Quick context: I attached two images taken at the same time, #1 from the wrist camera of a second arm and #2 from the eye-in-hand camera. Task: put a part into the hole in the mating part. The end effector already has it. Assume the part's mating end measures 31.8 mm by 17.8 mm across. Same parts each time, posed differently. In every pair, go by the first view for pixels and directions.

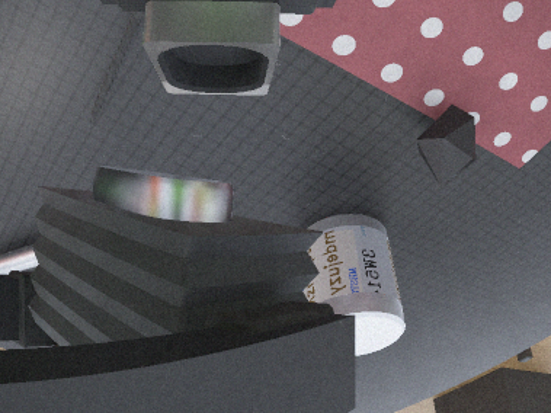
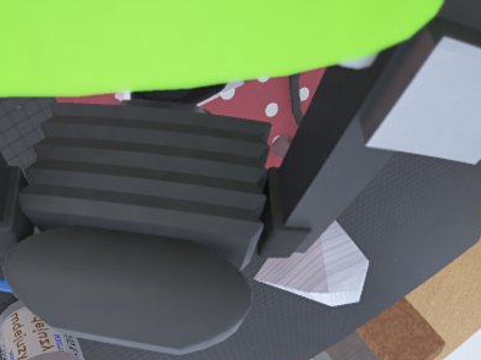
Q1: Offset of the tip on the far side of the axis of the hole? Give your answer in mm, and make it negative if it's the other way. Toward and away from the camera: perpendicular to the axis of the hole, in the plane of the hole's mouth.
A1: -3.7
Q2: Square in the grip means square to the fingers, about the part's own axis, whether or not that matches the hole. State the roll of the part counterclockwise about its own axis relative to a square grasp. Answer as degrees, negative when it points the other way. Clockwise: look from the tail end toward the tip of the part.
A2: 4
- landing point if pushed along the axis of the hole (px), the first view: (165, 65)

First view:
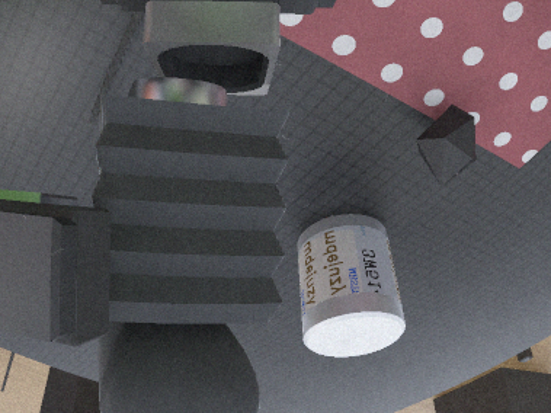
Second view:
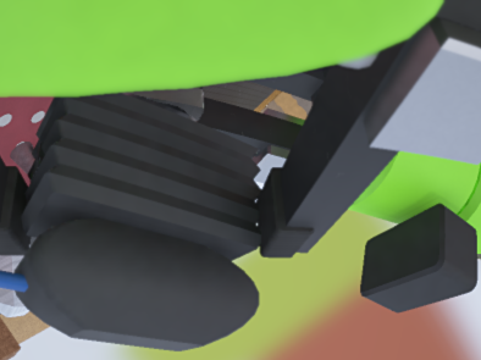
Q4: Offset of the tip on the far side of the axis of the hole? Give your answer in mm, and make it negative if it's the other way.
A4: -2.5
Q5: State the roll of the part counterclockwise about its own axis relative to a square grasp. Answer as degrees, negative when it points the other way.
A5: -29
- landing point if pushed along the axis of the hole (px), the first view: (174, 67)

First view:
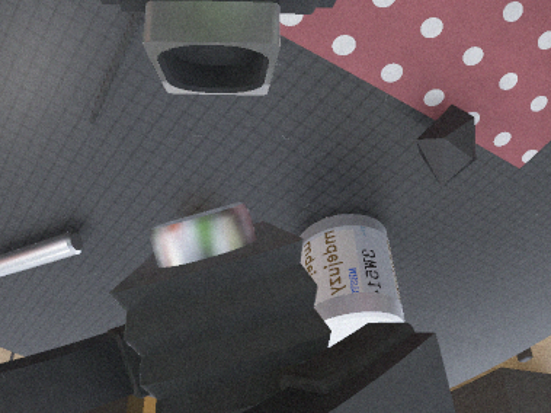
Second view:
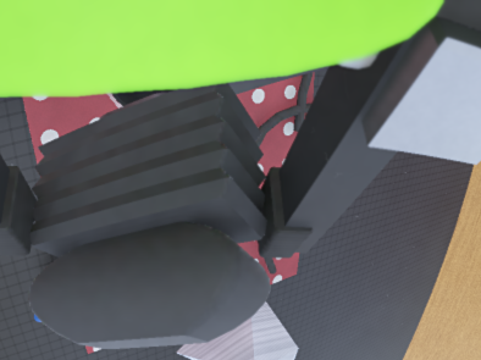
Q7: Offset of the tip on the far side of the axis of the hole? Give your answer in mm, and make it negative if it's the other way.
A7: -2.8
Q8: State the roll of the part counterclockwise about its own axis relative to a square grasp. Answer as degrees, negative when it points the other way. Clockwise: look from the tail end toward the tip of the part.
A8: 31
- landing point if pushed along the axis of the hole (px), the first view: (202, 68)

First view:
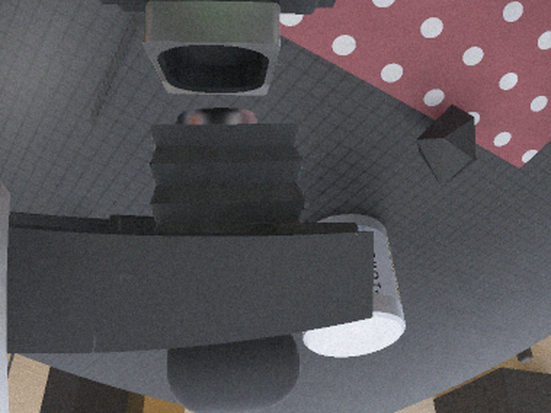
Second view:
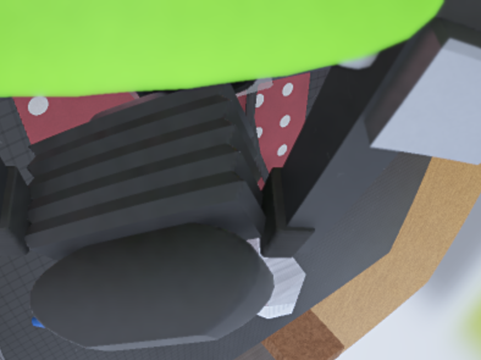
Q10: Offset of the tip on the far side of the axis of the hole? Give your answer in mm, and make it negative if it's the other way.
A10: 17.6
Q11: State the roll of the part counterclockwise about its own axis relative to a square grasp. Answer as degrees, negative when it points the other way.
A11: 25
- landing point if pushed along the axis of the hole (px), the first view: (214, 93)

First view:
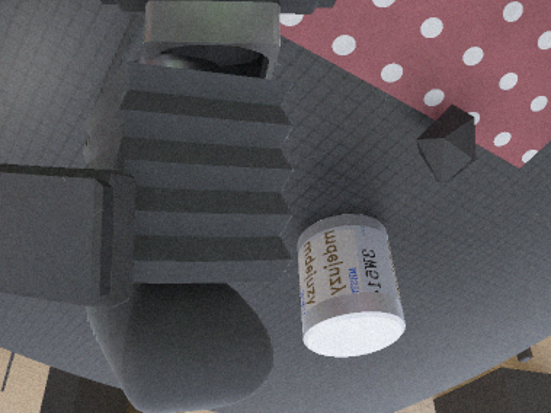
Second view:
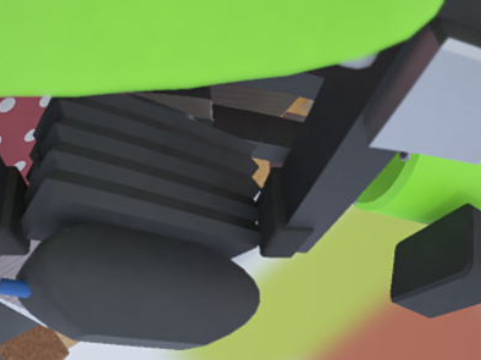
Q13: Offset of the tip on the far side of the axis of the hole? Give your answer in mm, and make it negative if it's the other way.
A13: 1.1
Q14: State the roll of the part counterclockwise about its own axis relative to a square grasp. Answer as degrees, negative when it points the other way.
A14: -29
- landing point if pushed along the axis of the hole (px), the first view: (167, 72)
